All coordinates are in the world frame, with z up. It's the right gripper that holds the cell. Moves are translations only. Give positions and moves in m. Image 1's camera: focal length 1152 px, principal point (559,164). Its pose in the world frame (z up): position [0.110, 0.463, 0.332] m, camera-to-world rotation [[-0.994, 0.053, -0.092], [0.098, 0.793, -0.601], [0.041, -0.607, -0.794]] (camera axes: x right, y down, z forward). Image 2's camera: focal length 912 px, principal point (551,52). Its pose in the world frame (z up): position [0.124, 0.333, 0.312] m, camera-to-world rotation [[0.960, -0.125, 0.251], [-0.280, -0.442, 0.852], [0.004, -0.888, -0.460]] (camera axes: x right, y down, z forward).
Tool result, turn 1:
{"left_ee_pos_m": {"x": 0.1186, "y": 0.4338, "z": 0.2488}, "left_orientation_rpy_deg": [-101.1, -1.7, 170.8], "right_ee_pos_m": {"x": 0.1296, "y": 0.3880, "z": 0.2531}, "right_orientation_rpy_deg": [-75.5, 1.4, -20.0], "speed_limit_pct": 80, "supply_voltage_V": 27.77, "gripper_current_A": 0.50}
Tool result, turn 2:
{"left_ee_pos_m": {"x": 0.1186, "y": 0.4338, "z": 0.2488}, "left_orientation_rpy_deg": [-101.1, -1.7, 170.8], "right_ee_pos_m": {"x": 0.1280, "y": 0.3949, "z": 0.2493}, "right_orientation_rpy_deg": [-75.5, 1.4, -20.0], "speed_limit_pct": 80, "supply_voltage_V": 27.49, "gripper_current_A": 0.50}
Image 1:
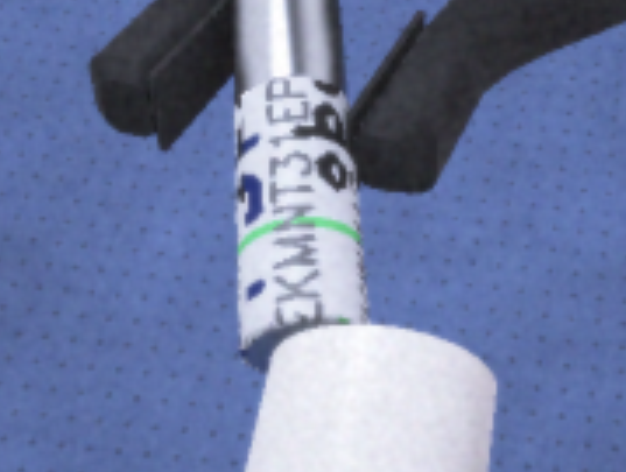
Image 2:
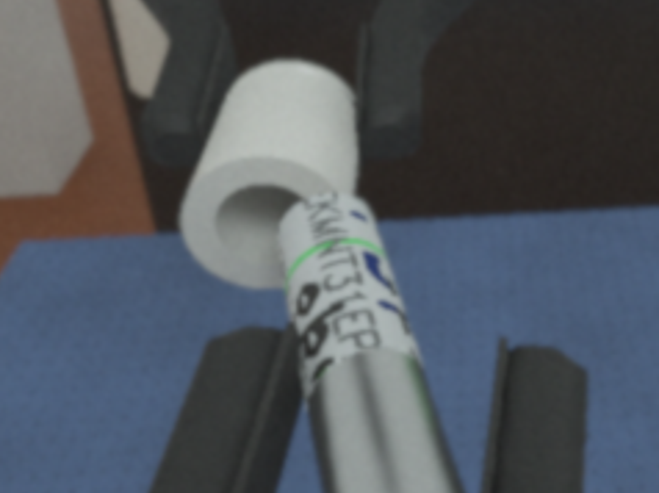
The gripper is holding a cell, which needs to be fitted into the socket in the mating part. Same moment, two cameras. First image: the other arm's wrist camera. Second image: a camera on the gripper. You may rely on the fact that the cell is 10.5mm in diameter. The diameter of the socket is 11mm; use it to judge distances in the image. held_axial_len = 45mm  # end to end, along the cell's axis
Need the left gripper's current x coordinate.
0.1186 m
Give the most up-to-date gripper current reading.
0.50 A
